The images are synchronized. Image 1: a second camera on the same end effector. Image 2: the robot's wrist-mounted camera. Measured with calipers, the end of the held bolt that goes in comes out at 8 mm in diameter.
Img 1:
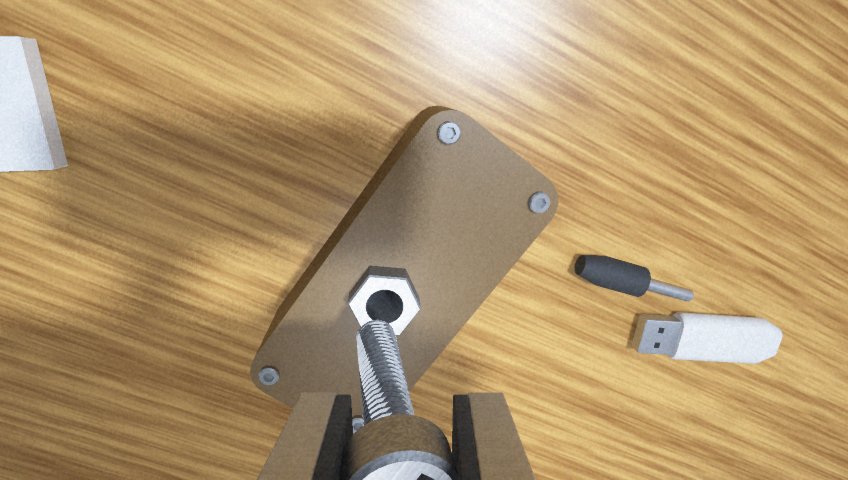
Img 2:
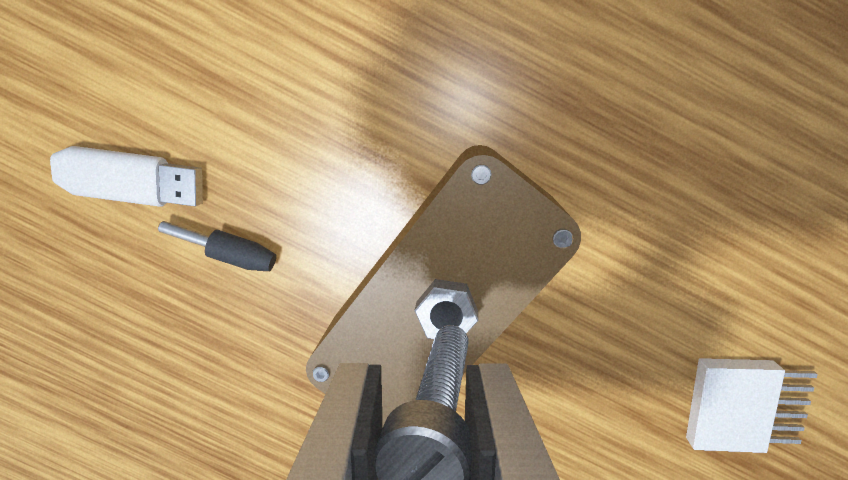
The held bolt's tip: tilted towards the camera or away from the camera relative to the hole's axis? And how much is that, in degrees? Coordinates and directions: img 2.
0 degrees
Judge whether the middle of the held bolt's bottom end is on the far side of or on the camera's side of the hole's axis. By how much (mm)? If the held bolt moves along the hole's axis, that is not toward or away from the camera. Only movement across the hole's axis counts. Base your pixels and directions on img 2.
Camera's side, 0.4 mm
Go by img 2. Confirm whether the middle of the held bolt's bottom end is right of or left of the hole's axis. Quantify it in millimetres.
Right, 1.8 mm
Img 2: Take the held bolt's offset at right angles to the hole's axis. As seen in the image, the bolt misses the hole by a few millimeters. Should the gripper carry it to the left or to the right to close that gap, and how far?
To the left, 1.8 mm
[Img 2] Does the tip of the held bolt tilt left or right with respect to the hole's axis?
Right
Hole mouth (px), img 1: (384, 306)
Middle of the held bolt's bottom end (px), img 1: (375, 336)
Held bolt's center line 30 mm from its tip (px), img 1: (391, 437)
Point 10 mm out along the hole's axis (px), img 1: (384, 327)
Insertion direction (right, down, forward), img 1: [-0.08, -0.30, 0.95]
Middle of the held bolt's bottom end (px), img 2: (452, 339)
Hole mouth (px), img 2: (446, 316)
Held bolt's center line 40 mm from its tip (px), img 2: (421, 462)
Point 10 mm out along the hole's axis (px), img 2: (444, 334)
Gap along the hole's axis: 13.0 mm
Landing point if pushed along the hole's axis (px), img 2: (453, 315)
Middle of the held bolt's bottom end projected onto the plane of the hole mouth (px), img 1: (376, 308)
